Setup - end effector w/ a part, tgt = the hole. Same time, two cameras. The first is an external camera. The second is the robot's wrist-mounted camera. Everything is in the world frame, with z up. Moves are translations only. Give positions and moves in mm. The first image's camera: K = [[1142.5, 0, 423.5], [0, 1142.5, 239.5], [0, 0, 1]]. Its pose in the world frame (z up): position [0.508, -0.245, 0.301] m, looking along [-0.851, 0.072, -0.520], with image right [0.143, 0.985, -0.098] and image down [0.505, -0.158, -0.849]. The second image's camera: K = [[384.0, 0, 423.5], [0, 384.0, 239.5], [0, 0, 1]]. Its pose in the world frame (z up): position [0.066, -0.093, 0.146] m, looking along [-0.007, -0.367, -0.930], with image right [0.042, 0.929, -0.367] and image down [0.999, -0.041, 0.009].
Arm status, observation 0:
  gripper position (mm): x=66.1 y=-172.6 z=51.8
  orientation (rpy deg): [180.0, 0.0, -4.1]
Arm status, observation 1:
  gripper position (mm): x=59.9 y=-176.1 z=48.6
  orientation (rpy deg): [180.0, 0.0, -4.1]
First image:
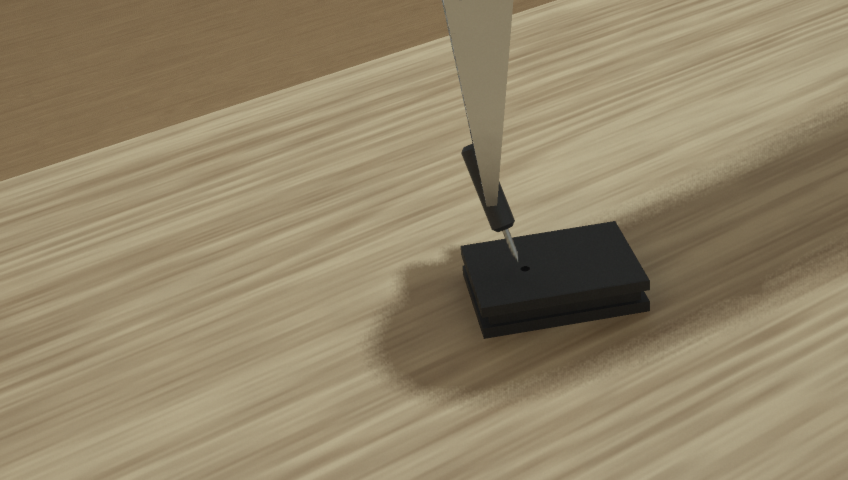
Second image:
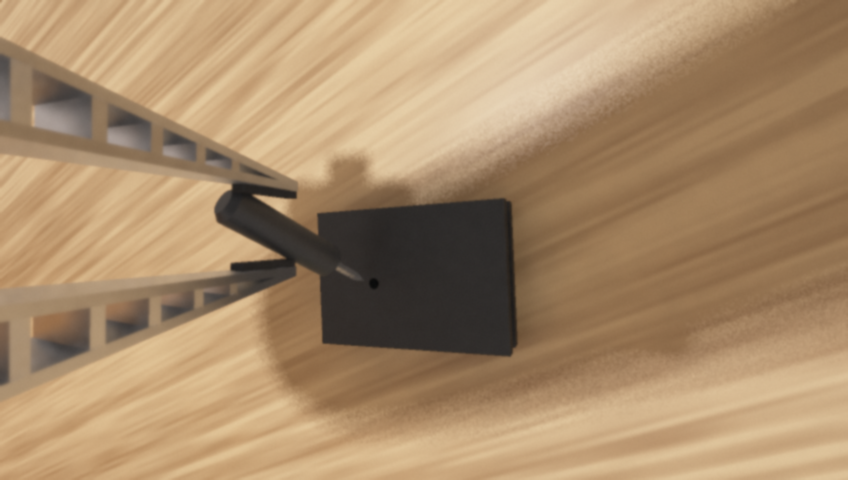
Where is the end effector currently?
x=59.9 y=-176.1 z=48.6

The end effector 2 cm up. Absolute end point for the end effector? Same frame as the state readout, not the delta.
x=59.9 y=-176.1 z=68.6

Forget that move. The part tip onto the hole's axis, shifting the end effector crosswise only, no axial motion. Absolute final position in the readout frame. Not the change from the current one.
x=61.4 y=-173.4 z=48.6
